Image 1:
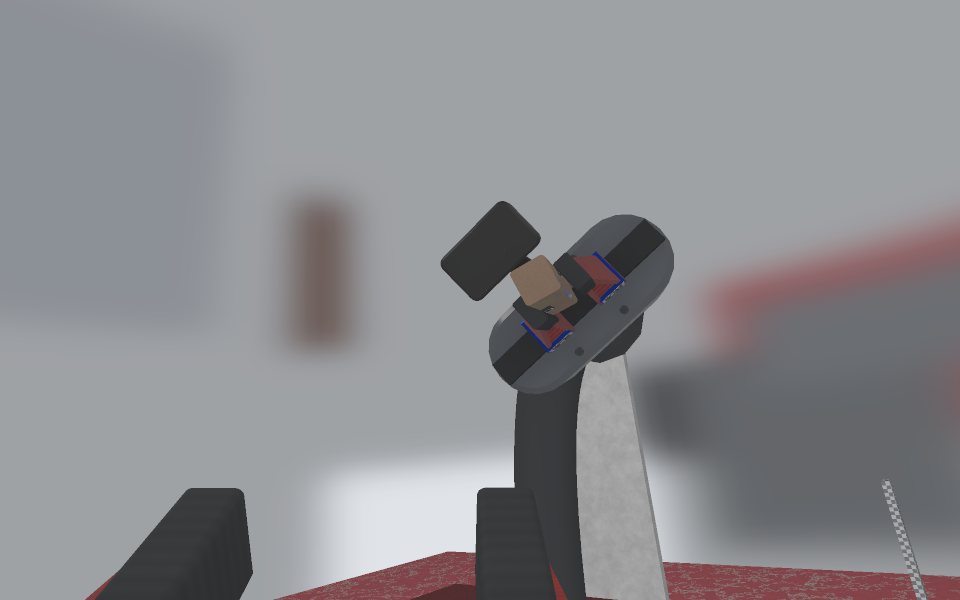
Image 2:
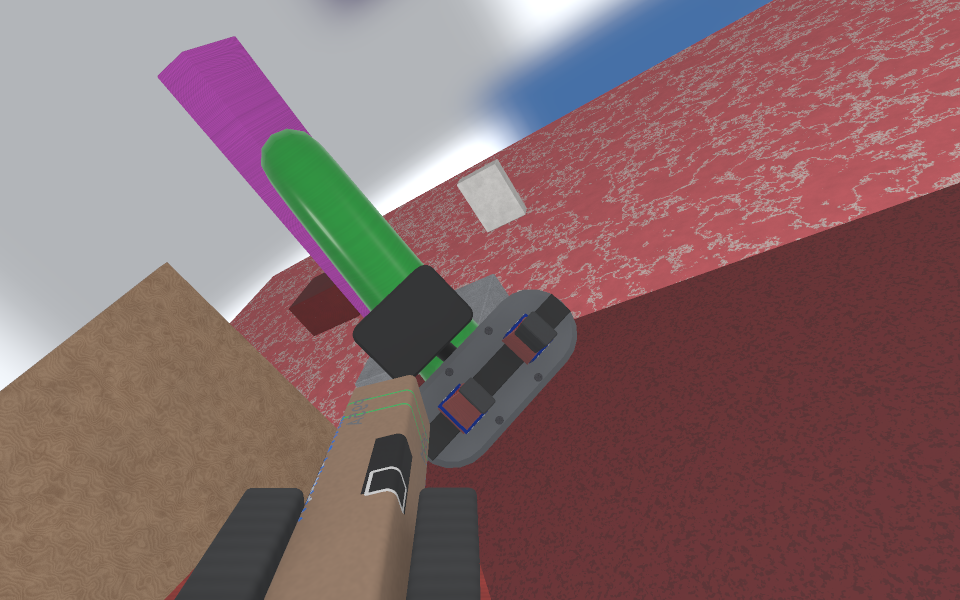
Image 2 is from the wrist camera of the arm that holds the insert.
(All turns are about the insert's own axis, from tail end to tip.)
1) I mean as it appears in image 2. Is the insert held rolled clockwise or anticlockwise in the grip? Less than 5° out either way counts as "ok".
Anticlockwise
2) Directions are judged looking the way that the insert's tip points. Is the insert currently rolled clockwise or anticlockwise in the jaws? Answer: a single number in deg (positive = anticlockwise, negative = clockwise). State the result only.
14.8
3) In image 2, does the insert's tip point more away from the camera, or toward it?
Away
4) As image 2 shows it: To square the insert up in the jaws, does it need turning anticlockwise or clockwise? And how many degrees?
Clockwise, 14.8°
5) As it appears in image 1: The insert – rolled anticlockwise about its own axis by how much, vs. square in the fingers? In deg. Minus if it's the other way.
-14.8
